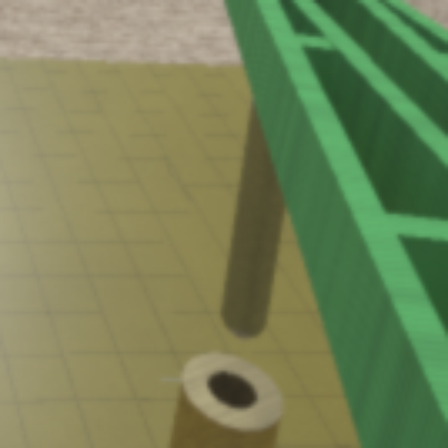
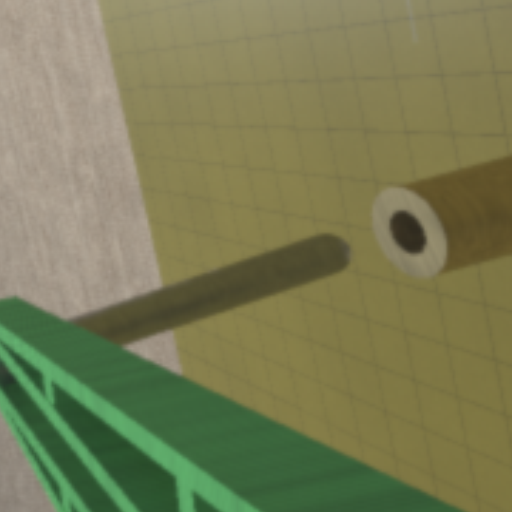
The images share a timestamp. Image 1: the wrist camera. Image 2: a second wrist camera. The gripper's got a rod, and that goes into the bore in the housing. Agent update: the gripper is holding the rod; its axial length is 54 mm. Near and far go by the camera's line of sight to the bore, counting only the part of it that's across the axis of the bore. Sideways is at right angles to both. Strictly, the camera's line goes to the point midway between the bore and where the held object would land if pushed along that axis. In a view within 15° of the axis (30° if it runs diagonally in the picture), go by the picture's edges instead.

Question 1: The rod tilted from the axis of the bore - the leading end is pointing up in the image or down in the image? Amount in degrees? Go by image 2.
3° up

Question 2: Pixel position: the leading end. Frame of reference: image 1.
x=241, y=332

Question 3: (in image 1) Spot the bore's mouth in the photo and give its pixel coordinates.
x=232, y=389

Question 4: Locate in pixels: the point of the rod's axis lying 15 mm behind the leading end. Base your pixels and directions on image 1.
x=258, y=222

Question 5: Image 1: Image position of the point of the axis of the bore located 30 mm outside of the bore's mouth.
x=277, y=165

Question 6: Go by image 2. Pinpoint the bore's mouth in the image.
x=407, y=232

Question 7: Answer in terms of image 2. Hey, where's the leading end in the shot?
x=345, y=247

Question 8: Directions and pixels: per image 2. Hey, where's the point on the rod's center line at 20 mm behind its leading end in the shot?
x=195, y=298

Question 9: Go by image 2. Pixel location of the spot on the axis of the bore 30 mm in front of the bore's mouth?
x=174, y=296

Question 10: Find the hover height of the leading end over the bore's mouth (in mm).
8

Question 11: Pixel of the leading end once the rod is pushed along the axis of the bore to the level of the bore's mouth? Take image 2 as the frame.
x=404, y=231

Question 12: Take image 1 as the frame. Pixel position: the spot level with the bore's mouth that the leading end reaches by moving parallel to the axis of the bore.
x=230, y=386
